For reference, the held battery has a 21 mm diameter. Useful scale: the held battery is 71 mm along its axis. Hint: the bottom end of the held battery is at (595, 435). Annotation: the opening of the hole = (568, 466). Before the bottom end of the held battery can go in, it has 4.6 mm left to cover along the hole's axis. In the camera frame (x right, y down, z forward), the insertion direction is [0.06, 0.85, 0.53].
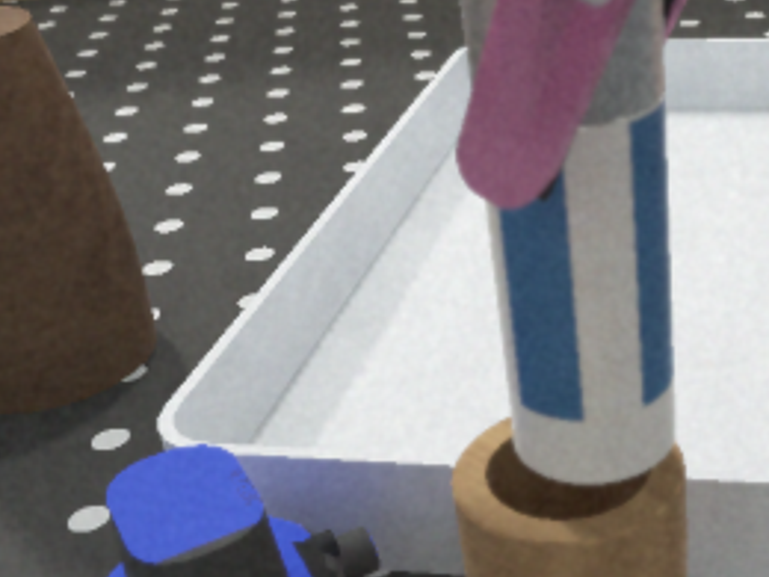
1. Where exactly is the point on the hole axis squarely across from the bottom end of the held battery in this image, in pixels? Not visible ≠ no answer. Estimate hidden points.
(565, 438)
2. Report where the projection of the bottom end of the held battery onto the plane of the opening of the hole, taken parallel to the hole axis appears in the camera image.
(597, 464)
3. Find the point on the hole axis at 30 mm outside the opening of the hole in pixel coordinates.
(550, 263)
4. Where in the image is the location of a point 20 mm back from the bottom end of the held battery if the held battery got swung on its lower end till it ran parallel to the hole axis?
(585, 300)
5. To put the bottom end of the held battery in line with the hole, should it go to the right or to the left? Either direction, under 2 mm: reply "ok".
Left
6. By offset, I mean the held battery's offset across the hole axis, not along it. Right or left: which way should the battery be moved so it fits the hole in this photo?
left
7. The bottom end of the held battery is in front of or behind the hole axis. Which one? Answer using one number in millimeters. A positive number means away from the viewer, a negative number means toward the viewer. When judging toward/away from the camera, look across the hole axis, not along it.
0.1
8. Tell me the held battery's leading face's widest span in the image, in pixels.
162
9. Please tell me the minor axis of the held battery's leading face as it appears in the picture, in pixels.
95
